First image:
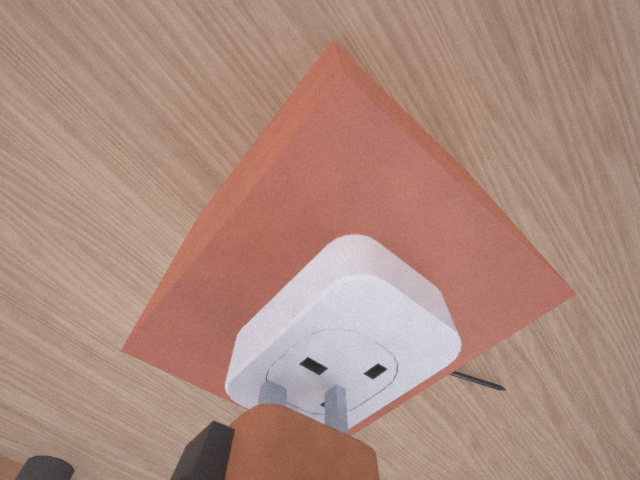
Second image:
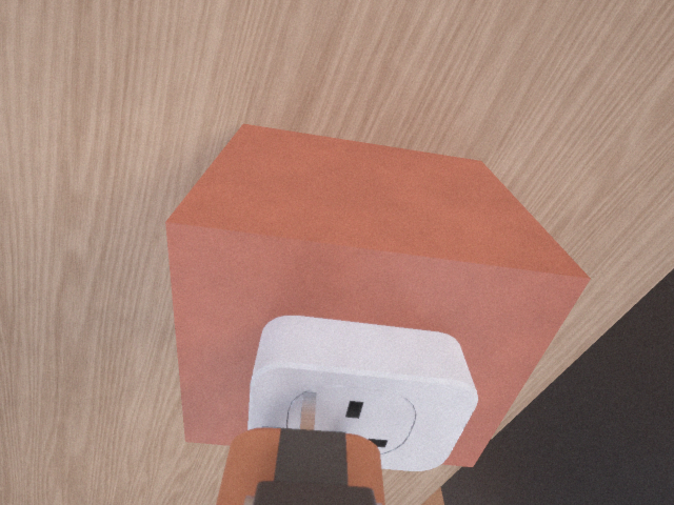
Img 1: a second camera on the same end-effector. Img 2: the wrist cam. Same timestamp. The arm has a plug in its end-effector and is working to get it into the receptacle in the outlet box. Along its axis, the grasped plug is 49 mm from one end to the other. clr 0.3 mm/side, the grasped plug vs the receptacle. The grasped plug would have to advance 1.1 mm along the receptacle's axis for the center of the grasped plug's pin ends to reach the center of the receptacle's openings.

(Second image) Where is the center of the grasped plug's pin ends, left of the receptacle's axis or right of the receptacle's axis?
left
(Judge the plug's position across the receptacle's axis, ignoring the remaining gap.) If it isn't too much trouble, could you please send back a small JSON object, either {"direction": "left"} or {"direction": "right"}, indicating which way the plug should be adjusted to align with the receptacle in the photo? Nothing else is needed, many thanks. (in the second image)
{"direction": "right"}
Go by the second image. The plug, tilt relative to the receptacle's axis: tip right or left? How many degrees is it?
0 deg
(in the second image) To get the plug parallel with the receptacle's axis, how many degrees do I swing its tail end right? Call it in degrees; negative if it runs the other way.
0
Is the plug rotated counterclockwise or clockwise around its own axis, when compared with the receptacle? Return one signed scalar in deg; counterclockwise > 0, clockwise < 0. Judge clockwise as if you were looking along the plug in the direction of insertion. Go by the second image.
2
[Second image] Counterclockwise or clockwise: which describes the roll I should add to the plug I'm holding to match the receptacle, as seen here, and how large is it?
Clockwise, 2°.
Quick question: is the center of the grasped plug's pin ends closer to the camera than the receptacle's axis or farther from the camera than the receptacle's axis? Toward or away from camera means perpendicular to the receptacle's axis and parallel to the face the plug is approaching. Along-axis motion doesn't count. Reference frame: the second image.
closer
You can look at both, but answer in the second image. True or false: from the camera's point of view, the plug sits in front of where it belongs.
True
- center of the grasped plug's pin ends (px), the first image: (292, 395)
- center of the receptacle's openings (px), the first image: (331, 376)
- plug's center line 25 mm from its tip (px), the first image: (286, 473)
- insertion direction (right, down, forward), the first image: [0.00, -0.54, 0.84]
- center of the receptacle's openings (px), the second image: (350, 423)
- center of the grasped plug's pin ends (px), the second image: (306, 414)
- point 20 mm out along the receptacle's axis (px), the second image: (352, 486)
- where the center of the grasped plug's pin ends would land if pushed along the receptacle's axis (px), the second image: (307, 411)
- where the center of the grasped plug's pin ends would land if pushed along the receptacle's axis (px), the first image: (292, 392)
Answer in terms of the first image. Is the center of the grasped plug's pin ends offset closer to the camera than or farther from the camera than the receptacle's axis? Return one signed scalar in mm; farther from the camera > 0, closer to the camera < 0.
9
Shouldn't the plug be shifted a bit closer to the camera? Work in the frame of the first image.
Yes
